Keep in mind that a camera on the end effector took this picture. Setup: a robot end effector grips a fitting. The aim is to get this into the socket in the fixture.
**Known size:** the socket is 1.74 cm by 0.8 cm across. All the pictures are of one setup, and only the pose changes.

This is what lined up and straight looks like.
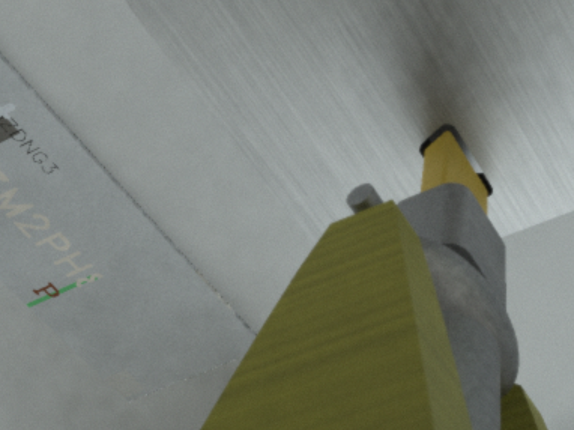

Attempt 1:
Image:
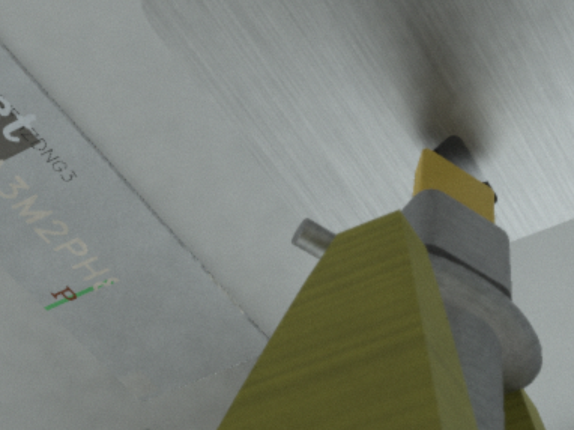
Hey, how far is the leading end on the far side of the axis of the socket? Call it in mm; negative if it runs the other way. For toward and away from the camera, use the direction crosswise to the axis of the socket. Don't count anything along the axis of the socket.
-3.1
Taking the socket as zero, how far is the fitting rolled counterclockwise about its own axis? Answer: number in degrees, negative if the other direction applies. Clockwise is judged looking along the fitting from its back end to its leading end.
26
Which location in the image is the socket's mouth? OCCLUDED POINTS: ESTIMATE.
[460, 175]

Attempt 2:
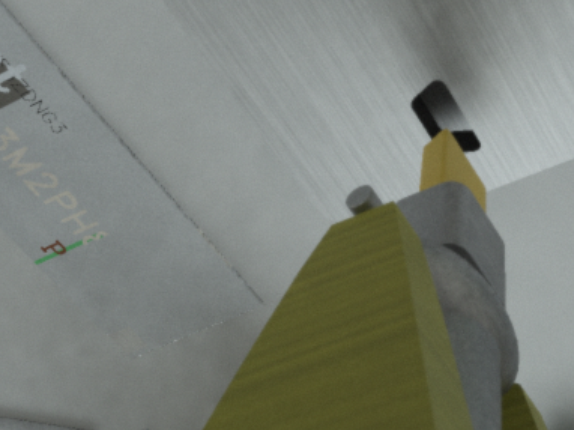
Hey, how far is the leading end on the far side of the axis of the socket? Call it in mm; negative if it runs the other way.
0.6
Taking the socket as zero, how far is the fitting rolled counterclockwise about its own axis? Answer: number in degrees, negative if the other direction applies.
0
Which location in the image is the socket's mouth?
[443, 121]

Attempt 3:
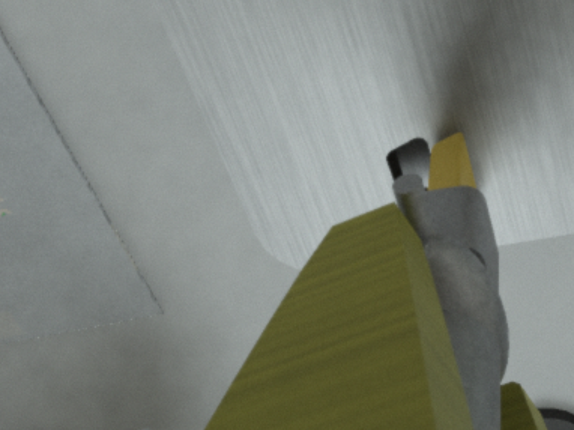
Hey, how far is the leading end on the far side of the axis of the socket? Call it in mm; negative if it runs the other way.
-3.6
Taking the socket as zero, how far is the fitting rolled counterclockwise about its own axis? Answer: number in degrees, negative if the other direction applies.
-2
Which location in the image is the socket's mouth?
[415, 179]

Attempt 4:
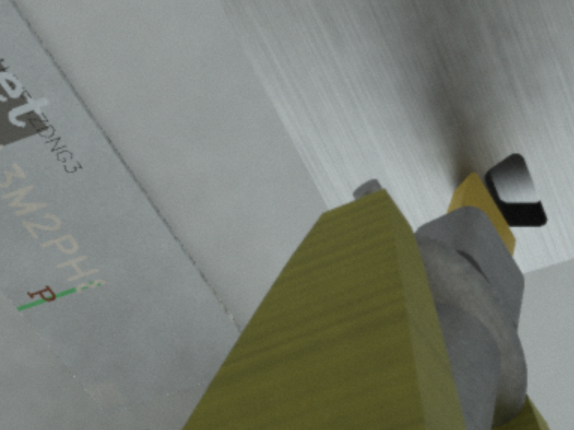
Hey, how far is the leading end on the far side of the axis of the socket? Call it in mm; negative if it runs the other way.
1.5
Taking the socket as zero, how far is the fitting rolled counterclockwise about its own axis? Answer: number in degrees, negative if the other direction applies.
11
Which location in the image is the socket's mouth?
[514, 194]
